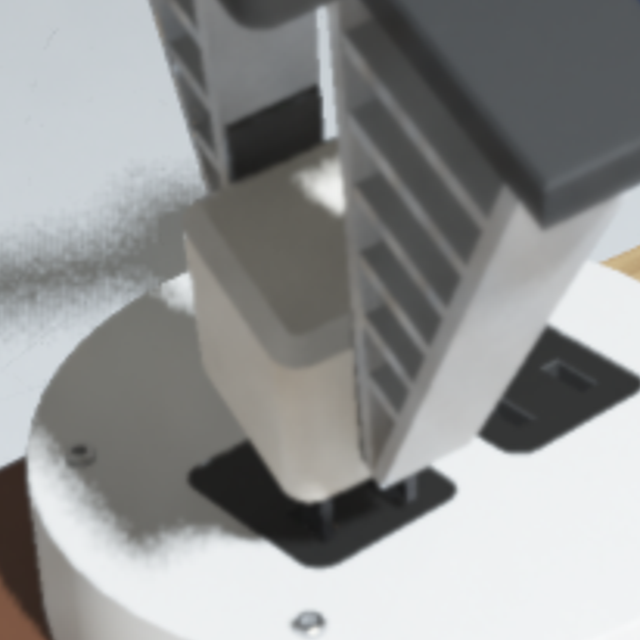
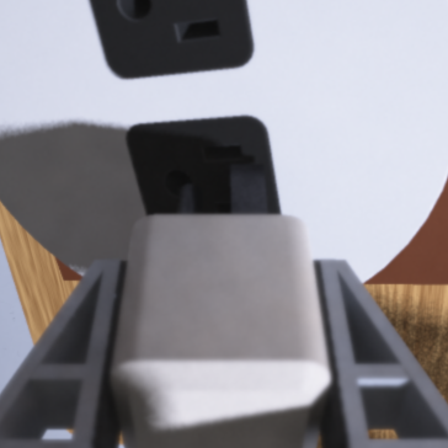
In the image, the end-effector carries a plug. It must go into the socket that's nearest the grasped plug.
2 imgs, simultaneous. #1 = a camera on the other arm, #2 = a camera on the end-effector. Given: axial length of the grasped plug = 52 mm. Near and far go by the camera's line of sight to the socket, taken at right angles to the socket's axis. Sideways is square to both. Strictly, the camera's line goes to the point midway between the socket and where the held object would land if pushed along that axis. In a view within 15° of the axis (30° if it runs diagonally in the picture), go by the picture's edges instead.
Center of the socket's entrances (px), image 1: [321, 483]
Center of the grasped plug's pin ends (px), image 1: [340, 478]
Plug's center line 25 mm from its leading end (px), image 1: [332, 370]
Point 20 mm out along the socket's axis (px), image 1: [318, 364]
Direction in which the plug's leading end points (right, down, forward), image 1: [0.07, 0.50, 0.86]
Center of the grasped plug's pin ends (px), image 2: [220, 191]
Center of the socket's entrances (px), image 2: [204, 182]
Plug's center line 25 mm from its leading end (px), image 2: [220, 285]
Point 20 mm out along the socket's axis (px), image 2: [171, 233]
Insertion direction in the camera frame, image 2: [0.28, -0.50, 0.82]
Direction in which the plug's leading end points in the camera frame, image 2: [0.00, -0.67, 0.74]
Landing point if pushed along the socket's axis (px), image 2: [225, 183]
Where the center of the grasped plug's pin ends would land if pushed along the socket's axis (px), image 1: [341, 498]
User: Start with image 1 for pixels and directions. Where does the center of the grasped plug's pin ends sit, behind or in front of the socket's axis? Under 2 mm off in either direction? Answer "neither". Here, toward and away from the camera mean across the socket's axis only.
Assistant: In front
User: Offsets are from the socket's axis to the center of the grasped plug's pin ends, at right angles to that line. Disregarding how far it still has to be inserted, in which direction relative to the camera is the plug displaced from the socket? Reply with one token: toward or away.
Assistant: toward
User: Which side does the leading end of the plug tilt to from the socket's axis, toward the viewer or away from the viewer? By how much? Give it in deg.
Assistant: 19° away
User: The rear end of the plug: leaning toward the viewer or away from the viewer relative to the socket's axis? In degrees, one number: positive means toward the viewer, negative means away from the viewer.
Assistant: 19
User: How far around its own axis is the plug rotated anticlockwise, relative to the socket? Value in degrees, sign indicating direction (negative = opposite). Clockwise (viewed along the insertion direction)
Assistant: -13
